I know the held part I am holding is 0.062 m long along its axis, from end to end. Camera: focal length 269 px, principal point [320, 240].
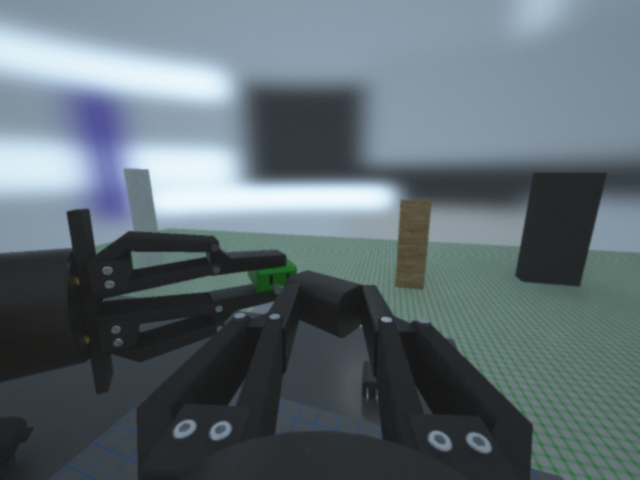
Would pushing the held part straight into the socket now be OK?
No. Swing the held part's back end 26° left, pivoting on its tip. Shift the held part 0.6 mm left and 4.6 mm up in the image. Then guide it straight in.
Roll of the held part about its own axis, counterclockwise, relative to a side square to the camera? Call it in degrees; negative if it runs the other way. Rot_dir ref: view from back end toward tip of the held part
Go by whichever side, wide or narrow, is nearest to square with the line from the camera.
30
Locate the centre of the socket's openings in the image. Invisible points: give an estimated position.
[279, 278]
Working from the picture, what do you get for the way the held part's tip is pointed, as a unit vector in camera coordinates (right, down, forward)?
[-0.76, -0.12, 0.64]
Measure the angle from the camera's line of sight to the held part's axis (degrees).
45°
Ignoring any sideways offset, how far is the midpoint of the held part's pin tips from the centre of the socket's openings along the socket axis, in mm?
3.2 mm
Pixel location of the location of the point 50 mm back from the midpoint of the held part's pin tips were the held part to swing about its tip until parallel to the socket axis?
[304, 314]
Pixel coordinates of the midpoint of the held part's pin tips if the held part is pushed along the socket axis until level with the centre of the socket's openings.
[280, 284]
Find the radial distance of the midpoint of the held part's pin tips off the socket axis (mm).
4.6 mm
